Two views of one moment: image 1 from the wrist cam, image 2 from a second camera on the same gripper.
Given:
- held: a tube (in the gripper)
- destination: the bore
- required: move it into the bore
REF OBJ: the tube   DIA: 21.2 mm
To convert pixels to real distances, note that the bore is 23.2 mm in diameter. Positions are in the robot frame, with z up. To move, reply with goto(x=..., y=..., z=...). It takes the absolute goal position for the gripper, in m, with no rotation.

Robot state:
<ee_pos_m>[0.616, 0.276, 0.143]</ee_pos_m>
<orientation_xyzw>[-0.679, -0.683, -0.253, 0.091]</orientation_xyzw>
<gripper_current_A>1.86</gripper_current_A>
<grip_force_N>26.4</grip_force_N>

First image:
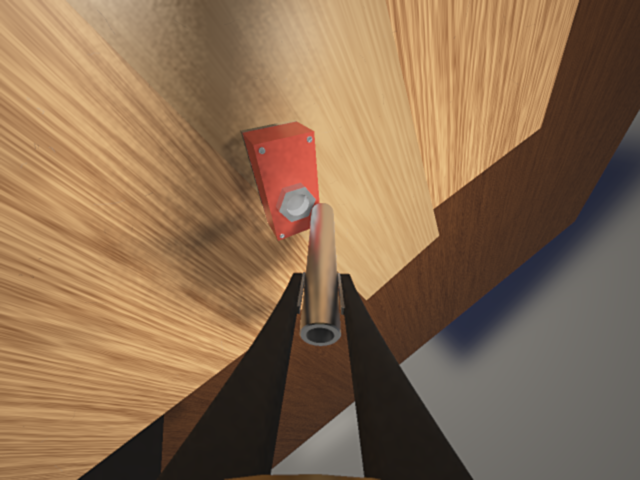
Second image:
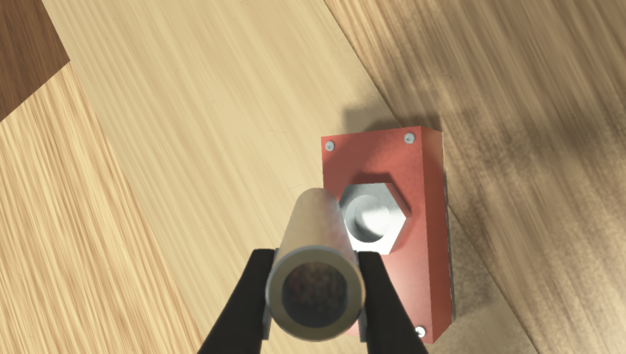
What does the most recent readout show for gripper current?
1.86 A

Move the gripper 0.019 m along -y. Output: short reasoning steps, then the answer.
Now at [0.616, 0.276, 0.143]
Move by [0.000, -0.019, 0.000]
x: 0.616 + 0.000 = 0.616
y: 0.276 - 0.019 = 0.257
z: 0.143 + 0.000 = 0.143
Answer: goto(x=0.616, y=0.257, z=0.143)
